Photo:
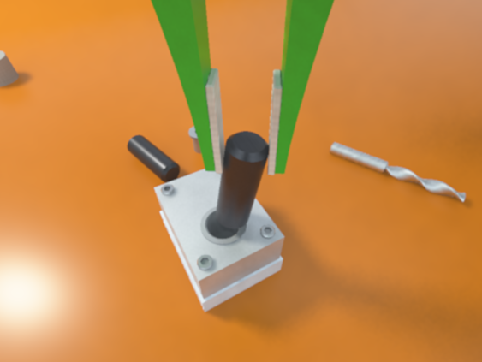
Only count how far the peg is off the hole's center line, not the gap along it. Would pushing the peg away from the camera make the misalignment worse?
Yes
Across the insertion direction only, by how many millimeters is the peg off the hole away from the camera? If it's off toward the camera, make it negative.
+1 mm
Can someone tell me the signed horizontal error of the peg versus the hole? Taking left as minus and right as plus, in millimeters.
+4 mm
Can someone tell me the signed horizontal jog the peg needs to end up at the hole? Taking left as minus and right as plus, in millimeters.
-4 mm
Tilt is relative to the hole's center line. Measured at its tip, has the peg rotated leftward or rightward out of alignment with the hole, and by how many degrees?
Leftward, 9°
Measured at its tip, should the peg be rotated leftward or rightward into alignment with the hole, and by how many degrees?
Rightward, 9°
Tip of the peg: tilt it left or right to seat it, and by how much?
Right by 9°
